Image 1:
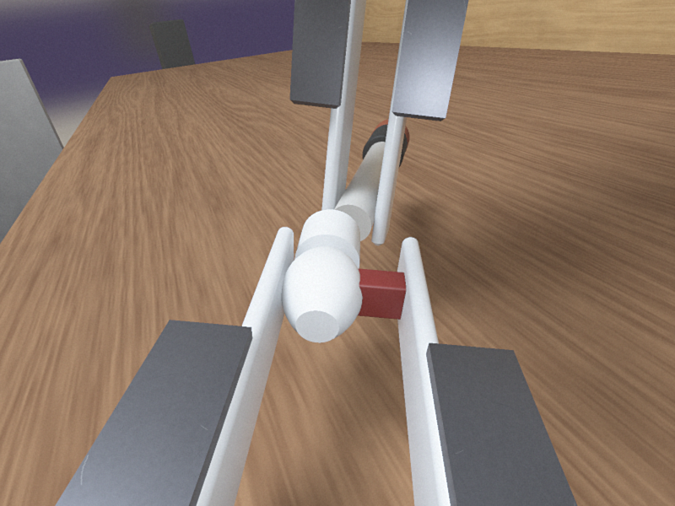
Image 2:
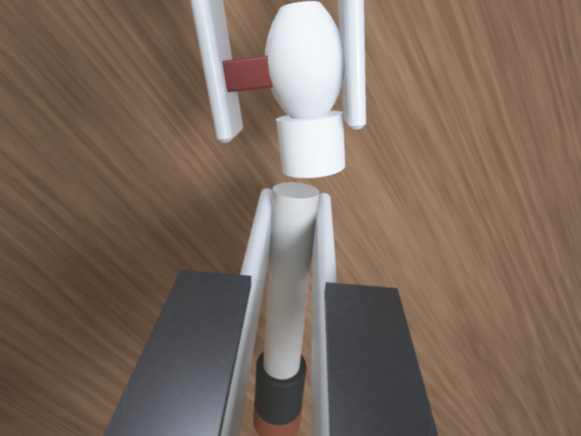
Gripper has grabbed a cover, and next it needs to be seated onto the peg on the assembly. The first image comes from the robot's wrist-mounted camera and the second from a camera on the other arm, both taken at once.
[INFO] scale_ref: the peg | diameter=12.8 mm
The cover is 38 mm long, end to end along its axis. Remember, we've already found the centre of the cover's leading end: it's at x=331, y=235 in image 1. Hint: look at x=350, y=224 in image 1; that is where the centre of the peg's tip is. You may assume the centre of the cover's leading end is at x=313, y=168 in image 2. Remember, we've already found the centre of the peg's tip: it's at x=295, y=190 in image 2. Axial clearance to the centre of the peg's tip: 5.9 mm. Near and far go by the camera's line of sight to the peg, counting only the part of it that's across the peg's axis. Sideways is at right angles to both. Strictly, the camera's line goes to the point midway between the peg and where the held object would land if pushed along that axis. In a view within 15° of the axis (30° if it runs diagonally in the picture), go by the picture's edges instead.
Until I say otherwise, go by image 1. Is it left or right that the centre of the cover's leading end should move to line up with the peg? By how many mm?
Right, 3.5 mm

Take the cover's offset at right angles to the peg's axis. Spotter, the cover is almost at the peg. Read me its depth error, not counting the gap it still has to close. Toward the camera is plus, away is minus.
-2.7 mm

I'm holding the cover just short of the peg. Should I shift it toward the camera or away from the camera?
I should shift it toward the camera.

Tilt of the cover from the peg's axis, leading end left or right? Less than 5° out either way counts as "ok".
Left

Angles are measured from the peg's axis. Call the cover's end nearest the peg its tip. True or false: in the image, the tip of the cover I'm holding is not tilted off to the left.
False
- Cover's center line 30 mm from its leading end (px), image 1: x=321, y=302
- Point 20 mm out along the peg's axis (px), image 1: x=333, y=259
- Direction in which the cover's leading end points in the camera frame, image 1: [0.07, -0.55, 0.84]
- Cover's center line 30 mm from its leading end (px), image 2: x=303, y=45
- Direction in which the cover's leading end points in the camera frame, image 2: [0.11, 0.91, 0.40]
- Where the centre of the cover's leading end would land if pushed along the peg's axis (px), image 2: x=311, y=189
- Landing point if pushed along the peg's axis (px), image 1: x=336, y=225

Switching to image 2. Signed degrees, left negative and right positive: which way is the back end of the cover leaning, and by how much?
-10°

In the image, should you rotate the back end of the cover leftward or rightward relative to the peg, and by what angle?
Rightward, 10°
